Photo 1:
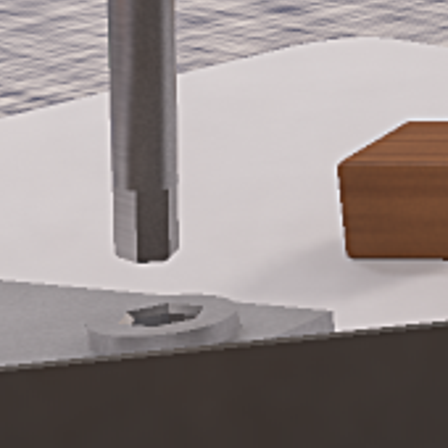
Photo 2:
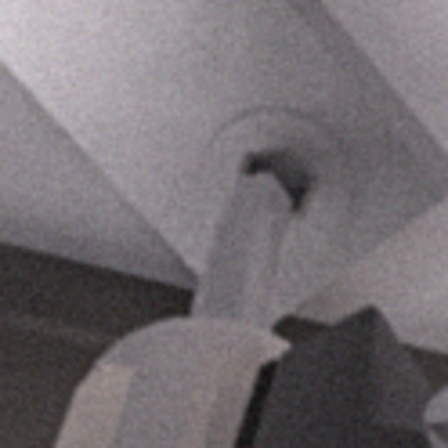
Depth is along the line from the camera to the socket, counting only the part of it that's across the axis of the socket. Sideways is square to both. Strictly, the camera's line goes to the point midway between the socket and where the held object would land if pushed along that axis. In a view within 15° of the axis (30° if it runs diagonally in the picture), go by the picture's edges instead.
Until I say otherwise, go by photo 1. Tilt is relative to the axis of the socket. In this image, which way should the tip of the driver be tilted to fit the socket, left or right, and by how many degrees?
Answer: Right, 6 degrees

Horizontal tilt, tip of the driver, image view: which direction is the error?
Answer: Left

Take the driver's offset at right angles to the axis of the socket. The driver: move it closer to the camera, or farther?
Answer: Closer

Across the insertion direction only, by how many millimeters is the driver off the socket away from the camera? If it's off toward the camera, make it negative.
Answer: +1 mm

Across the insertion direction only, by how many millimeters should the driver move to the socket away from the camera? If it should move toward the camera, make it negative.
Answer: -1 mm

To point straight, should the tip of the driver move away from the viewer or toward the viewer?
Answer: toward

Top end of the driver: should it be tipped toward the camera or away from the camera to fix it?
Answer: away

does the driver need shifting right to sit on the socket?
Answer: yes

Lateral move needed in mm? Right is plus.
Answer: 1 mm

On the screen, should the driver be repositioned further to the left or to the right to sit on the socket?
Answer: It should be repositioned further to the right.
